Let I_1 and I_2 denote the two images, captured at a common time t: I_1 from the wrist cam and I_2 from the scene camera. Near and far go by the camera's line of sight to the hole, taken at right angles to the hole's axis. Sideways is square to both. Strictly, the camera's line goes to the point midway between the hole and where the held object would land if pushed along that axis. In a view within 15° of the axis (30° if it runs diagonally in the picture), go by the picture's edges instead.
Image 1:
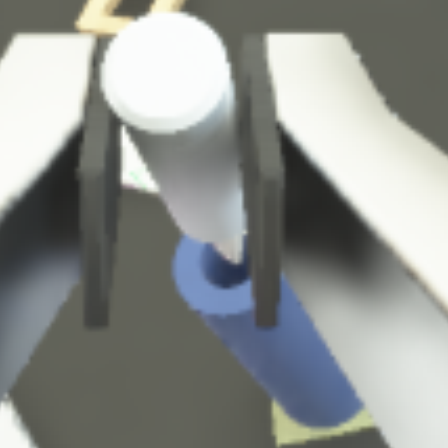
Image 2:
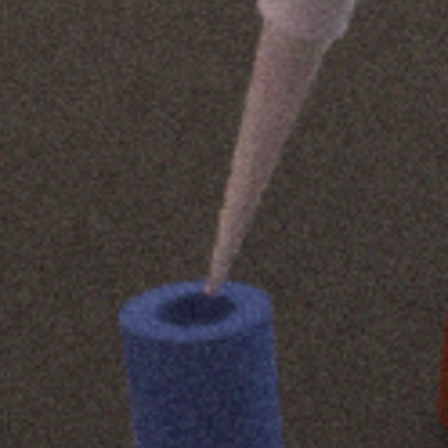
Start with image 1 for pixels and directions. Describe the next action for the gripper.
Tilt the held object's rear end 3 degrees left and 23 degrees farther from the camera, pivoting on its tip. Move the held object 3 mm farther from the camera. Then slide it straight in.
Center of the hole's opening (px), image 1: (231, 257)
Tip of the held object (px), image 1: (235, 258)
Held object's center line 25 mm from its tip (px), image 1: (223, 228)
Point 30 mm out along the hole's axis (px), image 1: (162, 167)
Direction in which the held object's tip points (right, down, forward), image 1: [0.10, 0.34, 0.94]
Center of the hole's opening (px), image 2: (195, 309)
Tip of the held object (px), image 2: (211, 292)
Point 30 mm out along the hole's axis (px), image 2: (174, 98)
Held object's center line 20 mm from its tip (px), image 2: (251, 169)
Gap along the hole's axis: 3 mm
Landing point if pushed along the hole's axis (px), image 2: (213, 312)
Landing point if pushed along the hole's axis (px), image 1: (241, 266)
